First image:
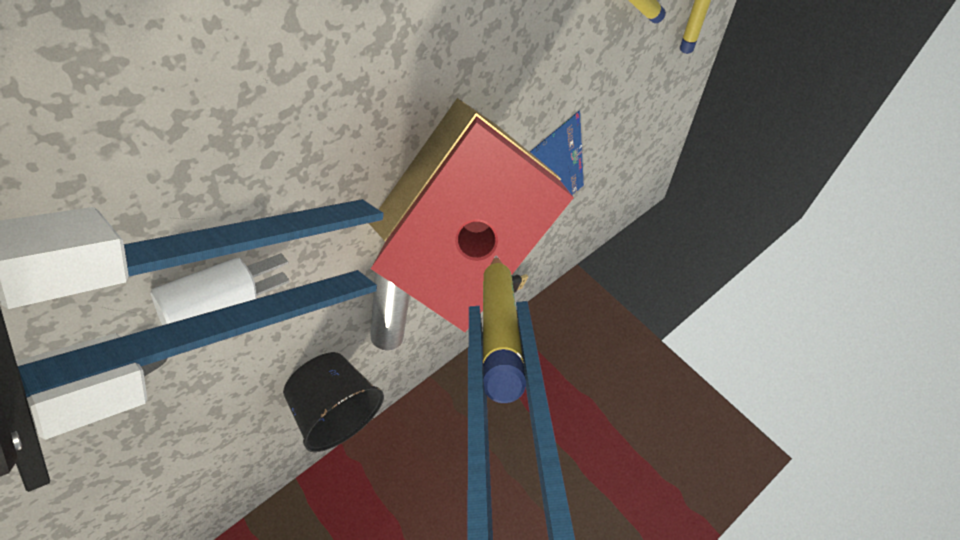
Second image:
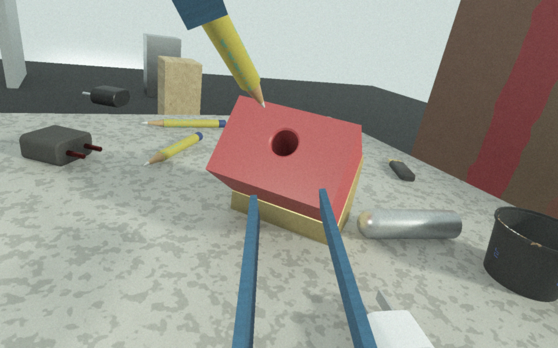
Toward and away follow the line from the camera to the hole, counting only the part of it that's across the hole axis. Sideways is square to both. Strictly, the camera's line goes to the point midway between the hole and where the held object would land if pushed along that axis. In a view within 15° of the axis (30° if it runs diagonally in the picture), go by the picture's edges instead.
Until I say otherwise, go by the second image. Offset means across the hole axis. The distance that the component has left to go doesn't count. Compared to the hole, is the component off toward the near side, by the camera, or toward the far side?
Toward the far side, 8 mm.

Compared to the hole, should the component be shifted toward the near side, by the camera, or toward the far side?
Toward the near side, 8 mm.

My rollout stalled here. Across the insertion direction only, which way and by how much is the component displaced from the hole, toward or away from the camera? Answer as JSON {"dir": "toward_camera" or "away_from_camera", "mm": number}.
{"dir": "away_from_camera", "mm": 8}
